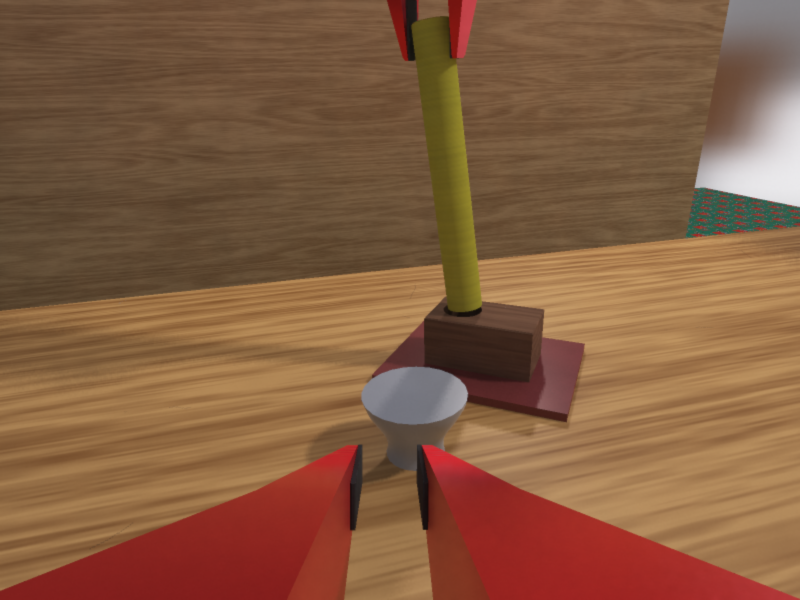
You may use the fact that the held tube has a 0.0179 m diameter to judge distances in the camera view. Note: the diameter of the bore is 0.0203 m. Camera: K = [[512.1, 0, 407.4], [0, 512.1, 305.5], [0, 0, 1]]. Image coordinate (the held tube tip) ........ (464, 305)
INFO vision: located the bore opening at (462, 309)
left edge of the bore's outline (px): (443, 309)
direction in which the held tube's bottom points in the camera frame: [0.15, 0.93, 0.33]
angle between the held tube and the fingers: 8 degrees
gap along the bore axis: 2.5 mm
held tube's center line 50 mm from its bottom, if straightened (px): (466, 210)
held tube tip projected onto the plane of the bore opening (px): (464, 310)
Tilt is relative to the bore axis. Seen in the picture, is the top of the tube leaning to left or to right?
left
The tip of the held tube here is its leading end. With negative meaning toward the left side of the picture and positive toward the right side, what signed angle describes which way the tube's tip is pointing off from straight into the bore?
+7°
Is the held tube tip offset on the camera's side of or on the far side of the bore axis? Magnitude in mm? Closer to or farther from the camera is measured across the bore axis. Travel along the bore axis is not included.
camera's side, 0.8 mm
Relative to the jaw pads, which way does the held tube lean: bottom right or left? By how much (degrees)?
right, 8 degrees
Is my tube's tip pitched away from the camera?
No.
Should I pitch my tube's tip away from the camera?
Yes.
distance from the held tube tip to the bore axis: 1.3 mm
